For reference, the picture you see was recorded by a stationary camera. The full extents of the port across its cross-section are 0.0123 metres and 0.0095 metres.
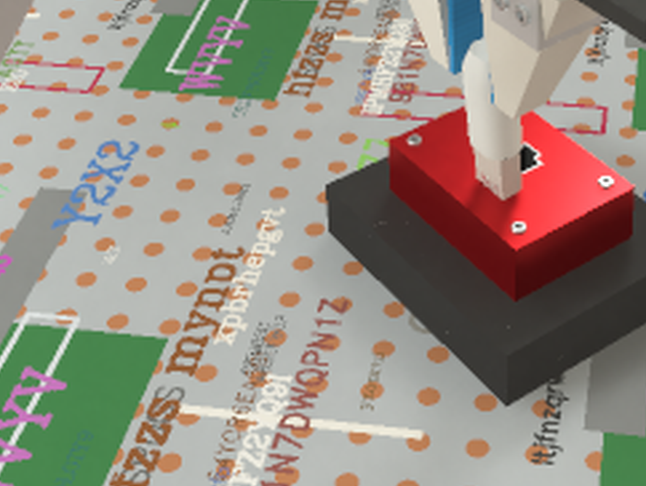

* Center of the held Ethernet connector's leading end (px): (499, 184)
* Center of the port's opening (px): (515, 157)
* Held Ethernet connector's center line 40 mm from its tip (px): (489, 70)
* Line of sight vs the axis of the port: 52°
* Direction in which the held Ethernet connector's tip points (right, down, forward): [0.07, 0.81, 0.58]
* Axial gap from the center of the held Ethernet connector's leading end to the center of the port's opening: 1 mm
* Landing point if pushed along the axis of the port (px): (499, 186)
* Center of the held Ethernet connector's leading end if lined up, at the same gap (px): (515, 155)
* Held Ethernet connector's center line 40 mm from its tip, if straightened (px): (499, 62)

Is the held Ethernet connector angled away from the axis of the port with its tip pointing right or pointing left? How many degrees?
Right, 4°

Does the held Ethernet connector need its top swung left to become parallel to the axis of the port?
No

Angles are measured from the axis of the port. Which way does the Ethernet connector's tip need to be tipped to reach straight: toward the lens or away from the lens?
Toward the lens, by 5°.

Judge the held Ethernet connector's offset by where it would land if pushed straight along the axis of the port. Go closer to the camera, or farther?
Farther.

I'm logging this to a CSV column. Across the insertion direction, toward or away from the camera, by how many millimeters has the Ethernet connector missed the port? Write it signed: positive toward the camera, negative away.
12

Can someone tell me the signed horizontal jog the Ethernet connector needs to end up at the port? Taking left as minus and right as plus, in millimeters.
+4 mm

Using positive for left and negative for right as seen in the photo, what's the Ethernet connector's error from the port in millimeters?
+4 mm
